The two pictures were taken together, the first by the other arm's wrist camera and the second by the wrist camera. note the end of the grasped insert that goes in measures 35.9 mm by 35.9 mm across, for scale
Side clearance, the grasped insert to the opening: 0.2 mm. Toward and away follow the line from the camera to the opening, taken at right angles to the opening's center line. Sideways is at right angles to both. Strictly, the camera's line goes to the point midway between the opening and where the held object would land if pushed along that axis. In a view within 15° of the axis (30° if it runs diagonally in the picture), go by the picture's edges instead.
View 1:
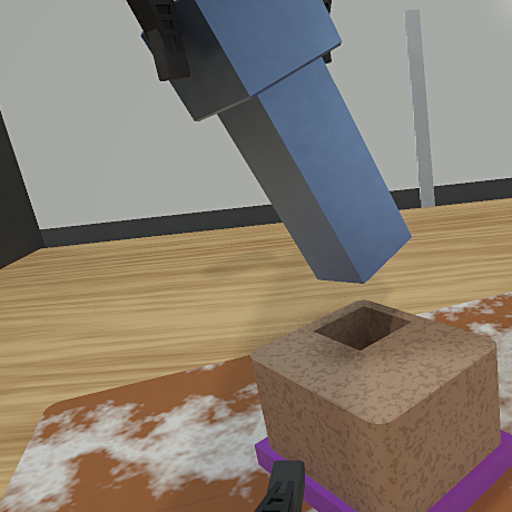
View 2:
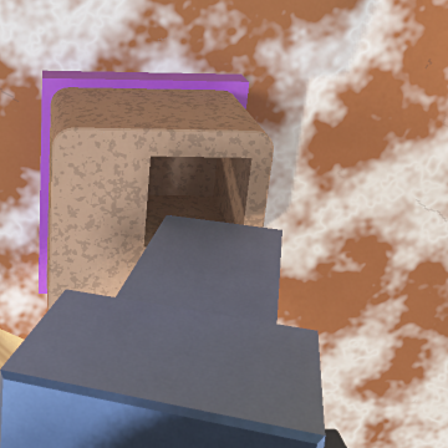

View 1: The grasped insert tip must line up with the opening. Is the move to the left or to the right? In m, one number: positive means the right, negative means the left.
-0.0054
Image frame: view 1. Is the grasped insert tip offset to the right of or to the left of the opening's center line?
right
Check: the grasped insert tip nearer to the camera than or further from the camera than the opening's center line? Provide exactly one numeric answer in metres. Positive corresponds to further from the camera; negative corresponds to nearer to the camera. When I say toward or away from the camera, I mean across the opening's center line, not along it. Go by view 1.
-0.0060
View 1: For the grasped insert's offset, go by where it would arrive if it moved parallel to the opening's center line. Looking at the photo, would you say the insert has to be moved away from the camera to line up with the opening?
Yes
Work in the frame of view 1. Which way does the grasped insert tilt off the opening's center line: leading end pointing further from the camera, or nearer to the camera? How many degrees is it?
further, 5 deg
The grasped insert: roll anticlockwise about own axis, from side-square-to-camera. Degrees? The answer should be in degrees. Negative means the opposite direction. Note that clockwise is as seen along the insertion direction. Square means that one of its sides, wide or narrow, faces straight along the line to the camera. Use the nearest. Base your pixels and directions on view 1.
33
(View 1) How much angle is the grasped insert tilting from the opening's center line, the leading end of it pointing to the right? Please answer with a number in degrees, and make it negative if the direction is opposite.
20
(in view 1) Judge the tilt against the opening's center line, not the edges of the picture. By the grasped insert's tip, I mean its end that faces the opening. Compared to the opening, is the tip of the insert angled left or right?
Right.
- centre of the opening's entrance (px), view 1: (362, 326)
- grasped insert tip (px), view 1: (364, 258)
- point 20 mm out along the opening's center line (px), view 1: (357, 290)
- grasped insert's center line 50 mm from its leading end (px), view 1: (313, 168)
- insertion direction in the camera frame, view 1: [0.12, 0.94, 0.33]
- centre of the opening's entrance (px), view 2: (196, 203)
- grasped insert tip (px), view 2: (218, 276)
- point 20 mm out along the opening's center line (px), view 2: (208, 227)
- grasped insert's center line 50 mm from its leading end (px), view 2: (199, 340)
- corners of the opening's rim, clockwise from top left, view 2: (150, 156), (251, 157), (240, 248), (143, 247)
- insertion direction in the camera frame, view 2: [-0.01, -0.35, 0.94]
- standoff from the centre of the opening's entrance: 0.0383 m
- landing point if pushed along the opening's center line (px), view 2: (195, 223)
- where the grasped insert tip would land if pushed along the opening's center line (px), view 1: (373, 330)
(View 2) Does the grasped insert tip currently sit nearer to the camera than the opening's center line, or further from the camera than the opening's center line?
further
